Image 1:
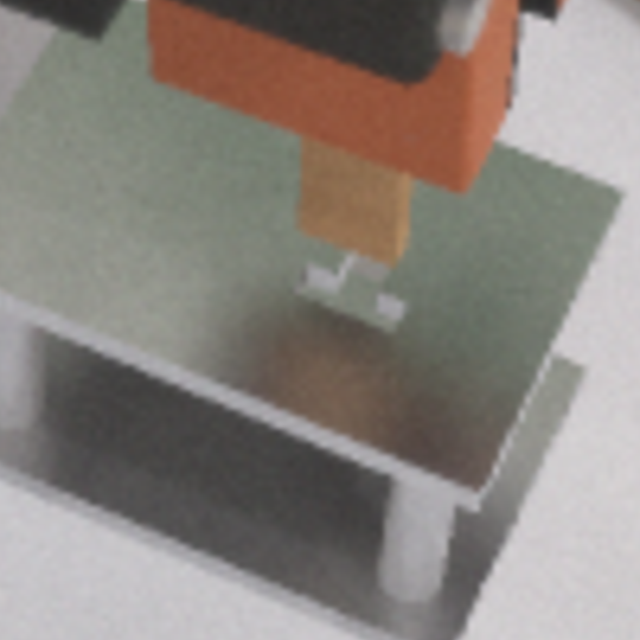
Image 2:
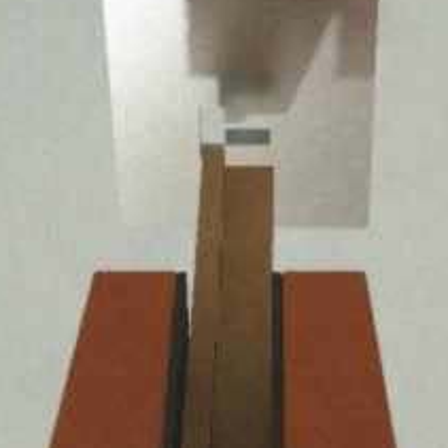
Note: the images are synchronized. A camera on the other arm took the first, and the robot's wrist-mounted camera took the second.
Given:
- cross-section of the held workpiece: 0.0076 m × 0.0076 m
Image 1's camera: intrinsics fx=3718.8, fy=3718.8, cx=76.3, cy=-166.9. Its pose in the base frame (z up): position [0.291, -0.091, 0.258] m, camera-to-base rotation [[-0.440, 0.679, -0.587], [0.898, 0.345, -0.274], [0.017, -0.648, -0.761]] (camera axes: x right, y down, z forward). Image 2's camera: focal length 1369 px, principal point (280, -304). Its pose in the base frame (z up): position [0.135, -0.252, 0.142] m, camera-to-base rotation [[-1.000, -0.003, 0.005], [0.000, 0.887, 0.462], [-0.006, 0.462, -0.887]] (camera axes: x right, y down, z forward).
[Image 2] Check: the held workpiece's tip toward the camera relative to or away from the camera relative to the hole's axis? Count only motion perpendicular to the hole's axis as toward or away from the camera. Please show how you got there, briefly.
Image 2: leading end at (238, 173), hole at (234, 134)
Image 1: leading end at (366, 213), hole at (364, 271)
Let g be the gap along the axis, d the offset away from image 2's camera, and s the offset to the right in image 2
s ≈ 0.6 mm
In image 2 it looks 4.0 mm out along the axis: 0.71 g + 0.7 d = 4.0
In image 1 it looks -0.4 mm across the axis (right is positive): 0.94 d + 0.34 s = -0.4
Solving: g = 6.3 mm, d = -0.6 mm
Final answer: toward
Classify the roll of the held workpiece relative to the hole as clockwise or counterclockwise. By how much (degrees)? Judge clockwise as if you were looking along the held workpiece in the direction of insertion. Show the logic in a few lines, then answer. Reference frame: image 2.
Across its leading end, its midline runs from (203, 173) to (273, 173)
Matched to the hole, that would run from (203, 173) to (273, 173)
So it's rolled about 0°
Final answer: 0°
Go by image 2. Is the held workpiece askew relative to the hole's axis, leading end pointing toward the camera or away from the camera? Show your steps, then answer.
If it were straight, the held workpiece would be seen about 47° from end-on
It's seen about 44° from end-on
Its back end leans 47 - 44 = 3° toward the camera, so its leading end points away from the camera
Final answer: away
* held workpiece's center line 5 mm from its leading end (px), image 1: (369, 172)
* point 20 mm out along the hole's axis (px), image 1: (385, 112)
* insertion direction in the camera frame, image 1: [-0.02, 0.65, 0.76]
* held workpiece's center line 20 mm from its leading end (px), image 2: (232, 328)
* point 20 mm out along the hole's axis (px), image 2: (227, 283)
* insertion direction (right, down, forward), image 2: [0.01, -0.46, 0.89]
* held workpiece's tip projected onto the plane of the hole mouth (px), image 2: (240, 130)
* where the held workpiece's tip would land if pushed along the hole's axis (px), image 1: (359, 261)
